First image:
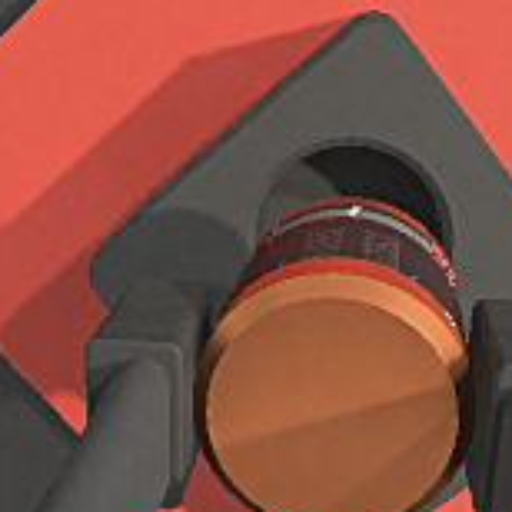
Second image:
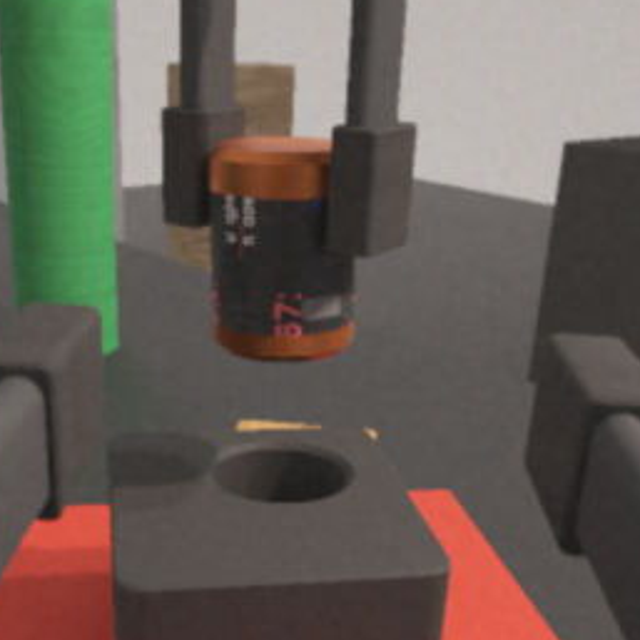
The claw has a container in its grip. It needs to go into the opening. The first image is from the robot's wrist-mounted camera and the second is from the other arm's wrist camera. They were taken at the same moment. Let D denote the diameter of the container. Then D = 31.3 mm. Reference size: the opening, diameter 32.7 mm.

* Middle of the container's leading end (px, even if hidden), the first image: (347, 303)
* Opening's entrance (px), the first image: (348, 245)
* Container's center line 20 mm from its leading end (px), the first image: (341, 349)
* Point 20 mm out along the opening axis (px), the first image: (347, 275)
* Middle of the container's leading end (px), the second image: (283, 343)
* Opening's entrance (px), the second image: (279, 470)
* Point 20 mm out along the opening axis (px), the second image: (282, 391)
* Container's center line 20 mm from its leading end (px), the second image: (283, 254)
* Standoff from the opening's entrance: 32 mm
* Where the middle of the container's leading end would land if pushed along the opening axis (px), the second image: (277, 471)
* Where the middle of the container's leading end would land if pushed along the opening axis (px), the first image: (349, 251)
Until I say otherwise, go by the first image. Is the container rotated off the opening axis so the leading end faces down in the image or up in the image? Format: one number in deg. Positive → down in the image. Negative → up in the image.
-1
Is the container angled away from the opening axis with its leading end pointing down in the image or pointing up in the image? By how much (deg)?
1 degree up
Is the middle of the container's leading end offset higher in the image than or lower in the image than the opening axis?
Lower
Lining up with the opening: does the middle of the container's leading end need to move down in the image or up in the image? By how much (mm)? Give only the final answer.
1 mm up
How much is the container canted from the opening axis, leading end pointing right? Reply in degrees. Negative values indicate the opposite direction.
2
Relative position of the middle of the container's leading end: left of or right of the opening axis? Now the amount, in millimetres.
0 mm
